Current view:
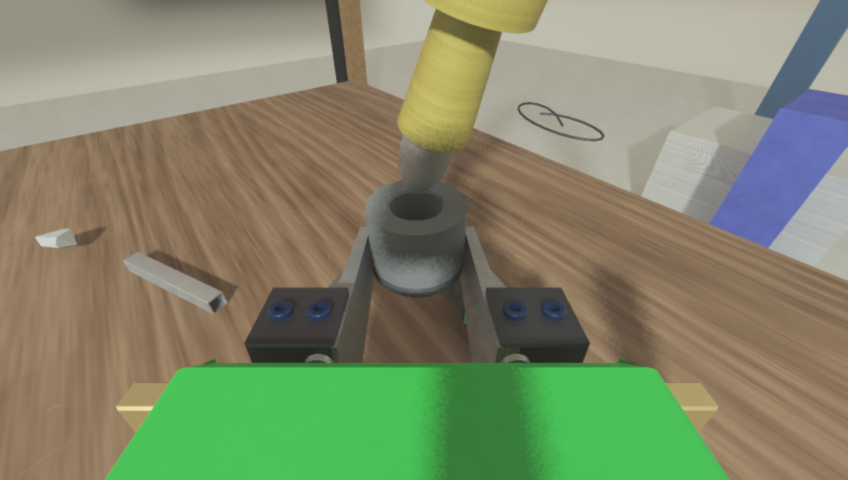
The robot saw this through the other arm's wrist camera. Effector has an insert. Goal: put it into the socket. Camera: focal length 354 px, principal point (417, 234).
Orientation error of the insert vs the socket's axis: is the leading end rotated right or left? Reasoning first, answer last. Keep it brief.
Leading end at (415, 186)
30 mm back along its center line: (446, 89)
If it were straight, that would be at (412, 75)
The difference has a component of 33.0 px right
At about 4.33 px/mm, that's 33.0 / 4.33 = 7.6 mm
Its rear end leans asin(7.6 / 30) = 15° that way, so its leading end points left
=> Left
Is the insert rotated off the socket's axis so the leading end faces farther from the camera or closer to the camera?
Farther
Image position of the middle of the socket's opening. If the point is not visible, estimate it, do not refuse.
(416, 203)
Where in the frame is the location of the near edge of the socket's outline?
(416, 219)
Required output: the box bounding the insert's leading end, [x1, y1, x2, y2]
[405, 179, 425, 194]
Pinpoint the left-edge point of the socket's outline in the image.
(389, 204)
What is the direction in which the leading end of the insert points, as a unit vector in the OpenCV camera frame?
[-0.24, 0.64, 0.73]
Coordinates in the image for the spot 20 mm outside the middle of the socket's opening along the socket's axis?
(414, 140)
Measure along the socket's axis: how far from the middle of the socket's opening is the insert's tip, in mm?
6.0 mm
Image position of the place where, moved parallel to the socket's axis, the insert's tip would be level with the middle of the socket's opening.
(415, 204)
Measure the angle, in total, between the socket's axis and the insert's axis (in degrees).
19°
